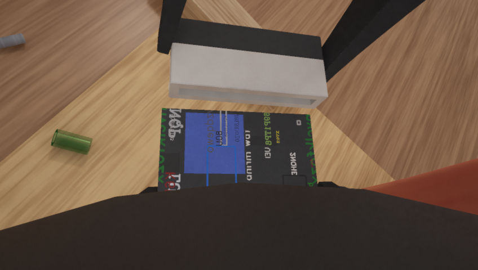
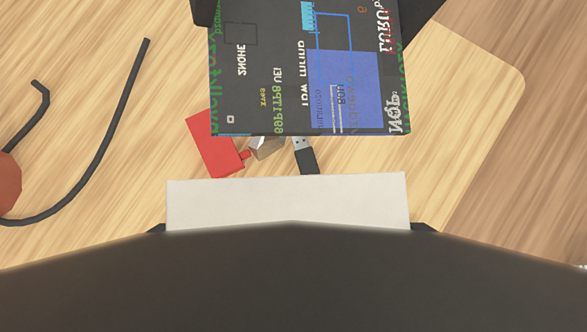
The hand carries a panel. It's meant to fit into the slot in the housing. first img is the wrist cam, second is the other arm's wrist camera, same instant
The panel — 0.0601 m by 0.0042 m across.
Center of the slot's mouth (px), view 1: (249, 97)
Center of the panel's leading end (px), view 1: (237, 113)
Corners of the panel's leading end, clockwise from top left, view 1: (161, 107), (310, 114), (306, 118), (162, 112)
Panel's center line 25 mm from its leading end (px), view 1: (239, 173)
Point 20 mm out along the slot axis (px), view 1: (251, 139)
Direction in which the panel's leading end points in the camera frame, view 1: [-0.03, -0.94, 0.33]
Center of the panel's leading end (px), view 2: (315, 134)
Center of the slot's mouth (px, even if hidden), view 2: (287, 178)
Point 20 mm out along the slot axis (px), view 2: (284, 114)
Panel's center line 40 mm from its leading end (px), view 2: (306, 7)
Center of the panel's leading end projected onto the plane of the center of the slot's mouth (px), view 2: (318, 173)
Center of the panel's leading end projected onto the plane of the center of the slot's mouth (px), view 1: (237, 87)

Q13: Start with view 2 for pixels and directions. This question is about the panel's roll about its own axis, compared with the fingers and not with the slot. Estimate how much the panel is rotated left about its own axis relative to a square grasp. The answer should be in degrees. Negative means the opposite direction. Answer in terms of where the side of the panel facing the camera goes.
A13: 11

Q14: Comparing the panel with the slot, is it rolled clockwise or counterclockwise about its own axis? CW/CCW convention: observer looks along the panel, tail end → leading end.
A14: Counterclockwise

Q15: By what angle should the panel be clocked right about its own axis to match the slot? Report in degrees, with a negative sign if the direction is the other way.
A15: -4

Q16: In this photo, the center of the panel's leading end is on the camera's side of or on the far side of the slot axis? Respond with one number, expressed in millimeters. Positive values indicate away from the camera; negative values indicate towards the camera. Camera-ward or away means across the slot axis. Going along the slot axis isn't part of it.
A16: -6

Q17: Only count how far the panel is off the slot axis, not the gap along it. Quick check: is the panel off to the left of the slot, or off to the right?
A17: It's off to the right.

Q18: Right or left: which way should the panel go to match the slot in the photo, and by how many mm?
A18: Left, 9 mm

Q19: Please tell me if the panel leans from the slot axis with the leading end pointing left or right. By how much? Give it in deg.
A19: 0°

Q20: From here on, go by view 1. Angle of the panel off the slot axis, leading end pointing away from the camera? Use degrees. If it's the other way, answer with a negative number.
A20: 0
